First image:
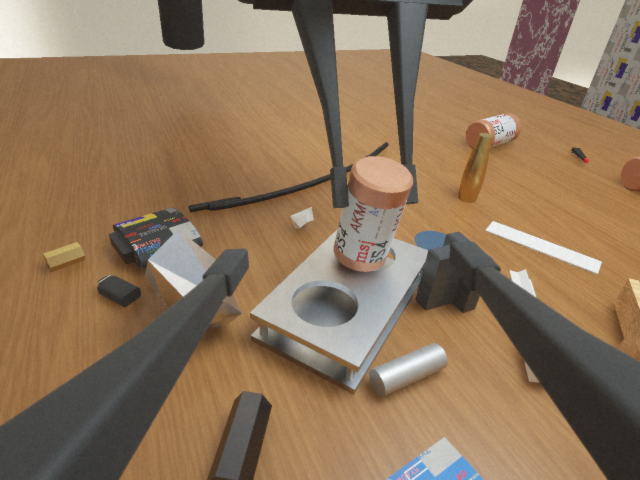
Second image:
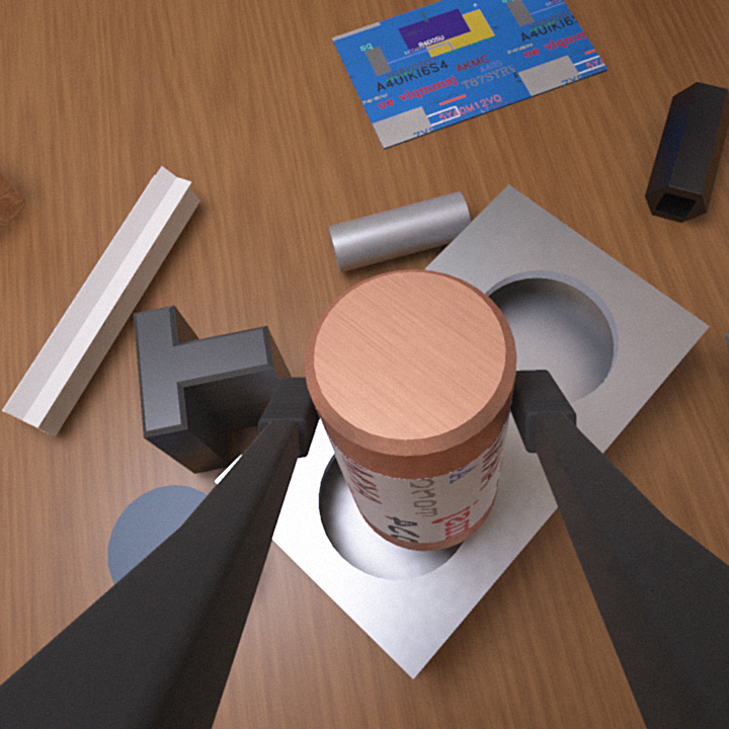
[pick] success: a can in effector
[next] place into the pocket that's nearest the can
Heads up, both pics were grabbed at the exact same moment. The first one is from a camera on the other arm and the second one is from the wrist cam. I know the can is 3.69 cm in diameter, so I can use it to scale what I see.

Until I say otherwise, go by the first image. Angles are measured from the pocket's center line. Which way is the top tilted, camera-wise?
Toward the camera.

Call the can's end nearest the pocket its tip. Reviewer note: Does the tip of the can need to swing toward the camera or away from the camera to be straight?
The tip needs to swing 6° toward the camera.

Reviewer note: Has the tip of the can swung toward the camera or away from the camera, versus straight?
The tip has swung 6° away from the camera.

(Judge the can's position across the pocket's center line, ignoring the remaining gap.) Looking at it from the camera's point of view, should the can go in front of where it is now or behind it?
behind

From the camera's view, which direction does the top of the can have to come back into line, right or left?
Left

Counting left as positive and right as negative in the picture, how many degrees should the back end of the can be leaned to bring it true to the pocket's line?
6°

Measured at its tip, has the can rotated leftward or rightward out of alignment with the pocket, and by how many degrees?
Leftward, 6°

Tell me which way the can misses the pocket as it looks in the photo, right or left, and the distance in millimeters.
Left, 5.3 millimeters

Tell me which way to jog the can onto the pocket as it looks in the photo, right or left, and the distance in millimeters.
Right, 5.3 millimeters

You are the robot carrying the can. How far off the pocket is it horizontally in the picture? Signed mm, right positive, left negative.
-5.3 mm
